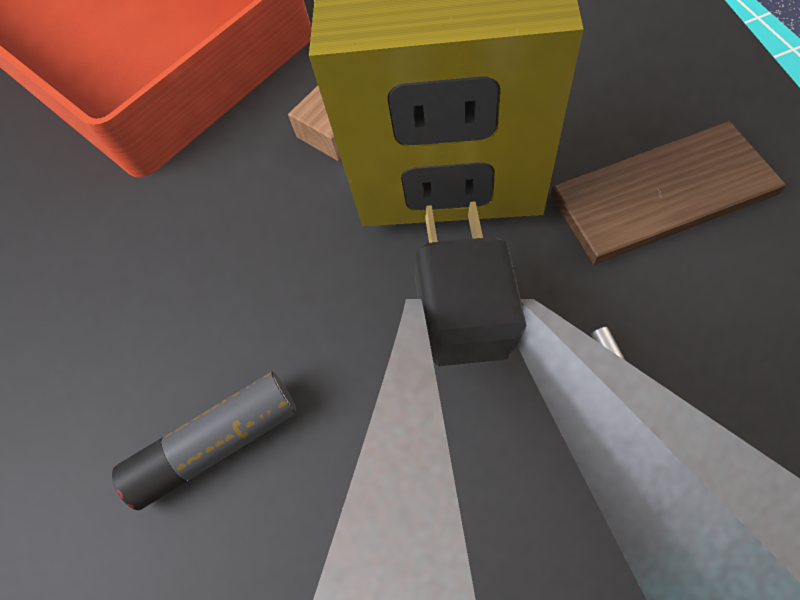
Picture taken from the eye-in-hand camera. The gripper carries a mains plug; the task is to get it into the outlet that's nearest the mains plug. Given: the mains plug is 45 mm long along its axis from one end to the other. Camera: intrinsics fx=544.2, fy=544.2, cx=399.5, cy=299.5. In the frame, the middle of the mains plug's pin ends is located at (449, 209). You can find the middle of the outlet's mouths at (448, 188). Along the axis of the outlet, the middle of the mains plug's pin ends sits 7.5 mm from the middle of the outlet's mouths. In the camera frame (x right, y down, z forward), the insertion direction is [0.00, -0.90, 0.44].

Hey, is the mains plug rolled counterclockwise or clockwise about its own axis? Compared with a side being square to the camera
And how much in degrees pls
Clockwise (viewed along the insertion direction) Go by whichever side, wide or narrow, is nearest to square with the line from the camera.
Clockwise, 11°
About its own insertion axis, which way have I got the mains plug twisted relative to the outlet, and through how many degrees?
Clockwise, through 6 degrees.
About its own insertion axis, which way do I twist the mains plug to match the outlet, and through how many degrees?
Counterclockwise, through 6 degrees.
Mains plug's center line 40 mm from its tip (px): (472, 334)
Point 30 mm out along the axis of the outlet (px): (452, 277)
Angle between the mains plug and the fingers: 48°
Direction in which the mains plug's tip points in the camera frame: [-0.11, -0.89, 0.45]
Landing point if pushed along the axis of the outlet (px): (448, 188)
